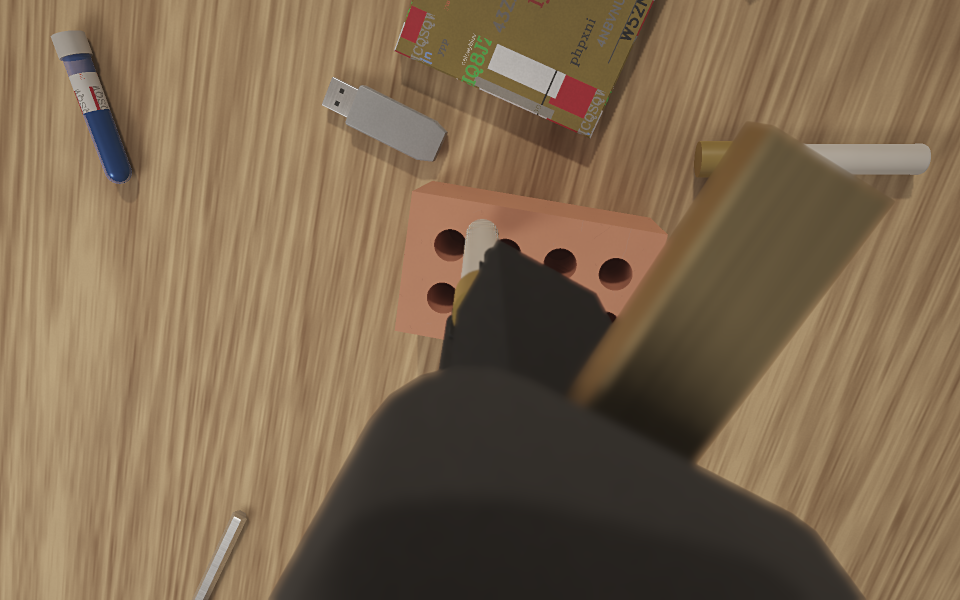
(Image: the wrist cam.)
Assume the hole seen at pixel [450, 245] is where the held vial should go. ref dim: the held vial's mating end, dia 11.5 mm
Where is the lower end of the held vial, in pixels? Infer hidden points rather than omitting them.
[482, 234]

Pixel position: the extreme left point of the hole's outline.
[434, 245]

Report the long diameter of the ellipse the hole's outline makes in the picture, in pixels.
33

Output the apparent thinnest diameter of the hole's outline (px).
32

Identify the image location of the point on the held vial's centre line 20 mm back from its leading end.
[482, 248]

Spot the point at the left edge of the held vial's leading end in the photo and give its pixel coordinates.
[467, 234]

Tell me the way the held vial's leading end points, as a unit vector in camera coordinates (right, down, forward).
[0.00, -0.32, 0.95]

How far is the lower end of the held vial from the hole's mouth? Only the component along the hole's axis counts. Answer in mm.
Unclear when looking along the axis: about 0 to 19 mm. A side view would help.

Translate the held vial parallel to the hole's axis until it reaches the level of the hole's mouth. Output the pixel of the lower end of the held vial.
[484, 231]

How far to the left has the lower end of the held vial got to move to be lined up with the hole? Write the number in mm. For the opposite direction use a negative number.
12

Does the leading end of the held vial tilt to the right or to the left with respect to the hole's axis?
Left

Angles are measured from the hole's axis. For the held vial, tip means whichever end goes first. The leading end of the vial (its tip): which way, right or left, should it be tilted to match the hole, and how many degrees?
Right, 6°

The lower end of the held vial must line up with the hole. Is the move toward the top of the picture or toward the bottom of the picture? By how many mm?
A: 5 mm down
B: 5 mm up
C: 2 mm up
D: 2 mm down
A

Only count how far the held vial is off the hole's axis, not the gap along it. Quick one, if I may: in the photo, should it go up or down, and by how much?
Down, 5 mm

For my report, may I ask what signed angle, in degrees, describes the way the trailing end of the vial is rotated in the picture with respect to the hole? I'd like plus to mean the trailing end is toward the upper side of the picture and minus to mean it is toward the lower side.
-3°

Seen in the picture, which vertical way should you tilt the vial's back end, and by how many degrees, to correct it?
Up, 3°

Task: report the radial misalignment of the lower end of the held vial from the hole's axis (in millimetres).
14
